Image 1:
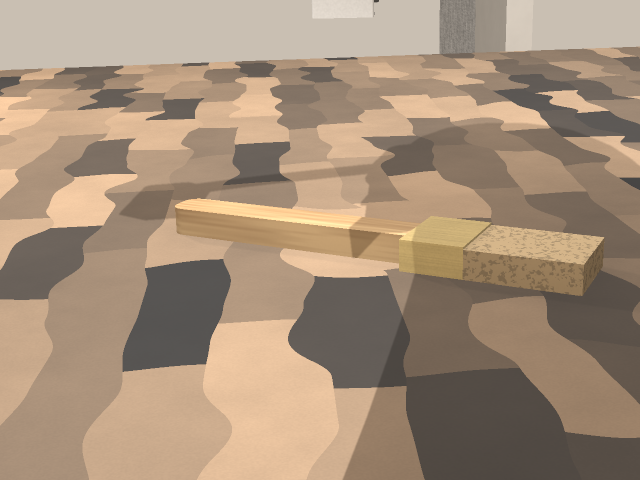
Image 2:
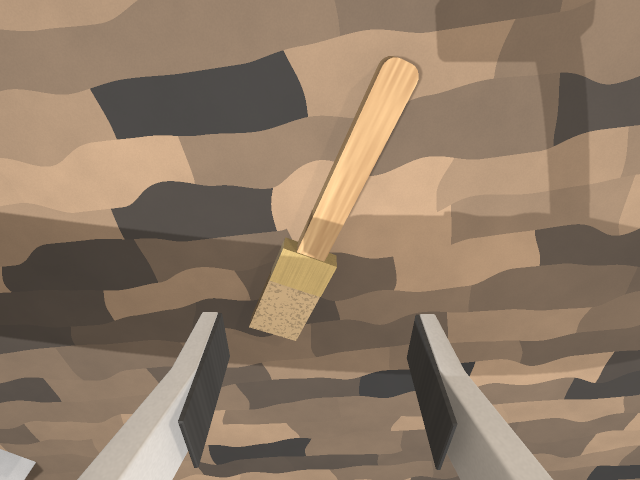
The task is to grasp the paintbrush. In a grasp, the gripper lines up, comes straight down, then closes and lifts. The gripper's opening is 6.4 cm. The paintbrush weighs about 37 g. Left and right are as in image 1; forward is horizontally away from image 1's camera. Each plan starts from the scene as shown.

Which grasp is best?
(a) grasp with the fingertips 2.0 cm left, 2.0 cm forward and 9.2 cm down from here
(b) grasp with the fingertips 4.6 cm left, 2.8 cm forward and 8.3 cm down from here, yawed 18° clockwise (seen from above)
(a)

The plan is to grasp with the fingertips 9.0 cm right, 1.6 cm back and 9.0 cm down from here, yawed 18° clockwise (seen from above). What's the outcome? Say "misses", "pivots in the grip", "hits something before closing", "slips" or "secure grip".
hits something before closing

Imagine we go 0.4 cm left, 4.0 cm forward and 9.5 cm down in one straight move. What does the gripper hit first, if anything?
The paintbrush

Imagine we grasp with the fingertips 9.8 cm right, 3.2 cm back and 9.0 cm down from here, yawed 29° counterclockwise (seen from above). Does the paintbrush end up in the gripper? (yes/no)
no

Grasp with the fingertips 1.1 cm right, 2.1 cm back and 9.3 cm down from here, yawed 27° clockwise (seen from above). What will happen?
A finger hits the paintbrush on the way in.

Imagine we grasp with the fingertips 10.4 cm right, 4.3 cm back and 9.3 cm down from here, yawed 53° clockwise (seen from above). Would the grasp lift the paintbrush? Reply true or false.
false

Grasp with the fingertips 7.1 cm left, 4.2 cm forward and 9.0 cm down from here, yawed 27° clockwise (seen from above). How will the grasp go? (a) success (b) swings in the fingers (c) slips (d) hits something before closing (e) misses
a

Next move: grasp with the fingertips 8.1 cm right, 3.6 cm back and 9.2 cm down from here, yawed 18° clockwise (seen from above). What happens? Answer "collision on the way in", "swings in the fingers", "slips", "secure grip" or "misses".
secure grip

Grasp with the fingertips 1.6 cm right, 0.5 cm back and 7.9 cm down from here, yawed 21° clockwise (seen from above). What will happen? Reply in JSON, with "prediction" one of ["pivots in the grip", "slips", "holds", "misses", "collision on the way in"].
{"prediction": "misses"}
